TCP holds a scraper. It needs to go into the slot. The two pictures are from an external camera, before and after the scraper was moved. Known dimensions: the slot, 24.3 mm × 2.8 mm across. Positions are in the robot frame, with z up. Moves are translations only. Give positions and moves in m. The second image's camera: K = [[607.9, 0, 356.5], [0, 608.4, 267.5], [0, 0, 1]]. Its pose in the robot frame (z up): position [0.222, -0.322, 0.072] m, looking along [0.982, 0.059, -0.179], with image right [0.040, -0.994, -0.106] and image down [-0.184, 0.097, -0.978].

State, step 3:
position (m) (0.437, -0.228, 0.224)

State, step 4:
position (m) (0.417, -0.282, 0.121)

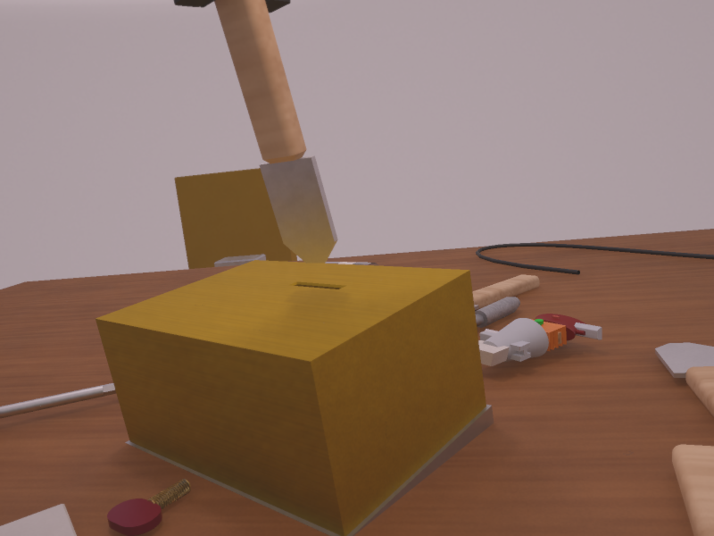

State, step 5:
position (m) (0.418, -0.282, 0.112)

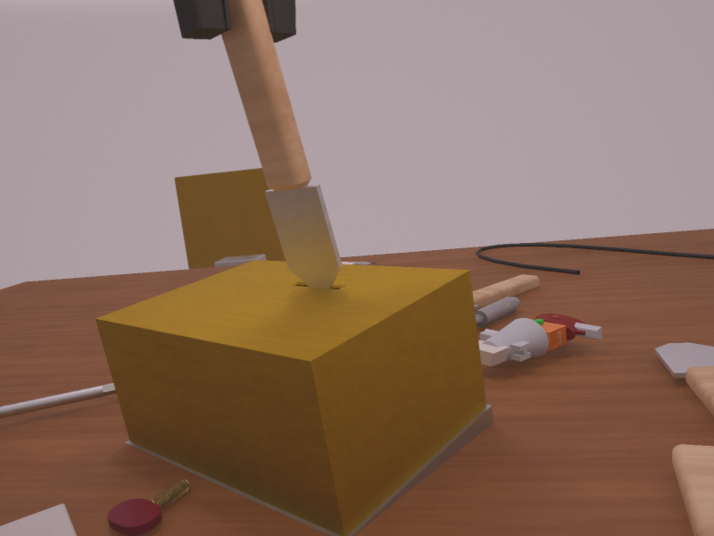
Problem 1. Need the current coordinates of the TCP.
(0.418, -0.282, 0.112)
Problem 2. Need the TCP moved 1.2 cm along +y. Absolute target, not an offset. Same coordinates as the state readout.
(0.418, -0.270, 0.112)
